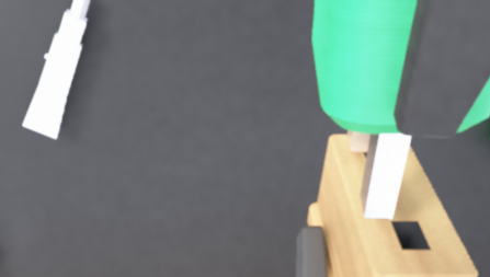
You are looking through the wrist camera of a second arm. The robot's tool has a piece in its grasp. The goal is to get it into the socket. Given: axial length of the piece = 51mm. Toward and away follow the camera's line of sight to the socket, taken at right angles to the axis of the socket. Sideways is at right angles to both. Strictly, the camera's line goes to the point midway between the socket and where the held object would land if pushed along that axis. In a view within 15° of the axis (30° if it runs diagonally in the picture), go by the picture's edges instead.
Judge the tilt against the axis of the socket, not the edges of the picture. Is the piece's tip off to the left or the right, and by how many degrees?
The right, 4.3°
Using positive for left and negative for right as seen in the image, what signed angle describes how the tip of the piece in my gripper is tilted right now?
-4.3°
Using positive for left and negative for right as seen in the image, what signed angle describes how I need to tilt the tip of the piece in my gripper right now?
4.3°
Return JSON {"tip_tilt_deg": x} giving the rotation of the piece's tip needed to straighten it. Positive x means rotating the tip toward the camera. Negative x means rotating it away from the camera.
{"tip_tilt_deg": -4.5}
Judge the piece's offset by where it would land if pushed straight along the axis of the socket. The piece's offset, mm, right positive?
-5.1 mm
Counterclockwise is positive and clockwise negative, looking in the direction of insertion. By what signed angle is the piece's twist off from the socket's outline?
-6.5°
